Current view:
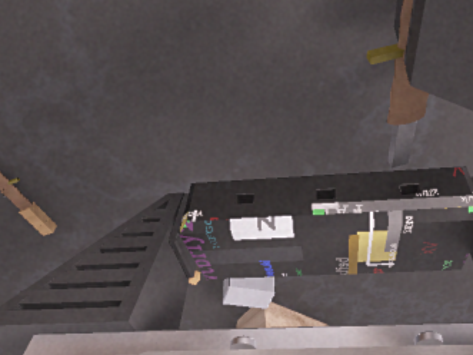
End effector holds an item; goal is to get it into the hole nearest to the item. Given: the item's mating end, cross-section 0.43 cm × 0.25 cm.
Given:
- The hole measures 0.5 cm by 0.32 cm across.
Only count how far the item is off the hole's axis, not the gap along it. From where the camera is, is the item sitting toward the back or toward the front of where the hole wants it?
back
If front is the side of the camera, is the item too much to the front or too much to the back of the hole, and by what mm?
Too much to the back, 2.0 mm.
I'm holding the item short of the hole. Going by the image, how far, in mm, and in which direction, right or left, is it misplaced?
4.3 mm, left
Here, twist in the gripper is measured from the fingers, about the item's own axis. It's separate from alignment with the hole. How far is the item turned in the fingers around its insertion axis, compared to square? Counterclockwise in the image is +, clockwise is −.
15°
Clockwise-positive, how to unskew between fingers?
+15°
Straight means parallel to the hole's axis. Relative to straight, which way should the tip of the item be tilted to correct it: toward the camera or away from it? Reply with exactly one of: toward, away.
toward
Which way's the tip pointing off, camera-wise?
Away from the camera.
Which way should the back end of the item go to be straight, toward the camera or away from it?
Away from the camera, by 2°.
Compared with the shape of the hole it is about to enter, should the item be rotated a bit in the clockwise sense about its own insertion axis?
Yes
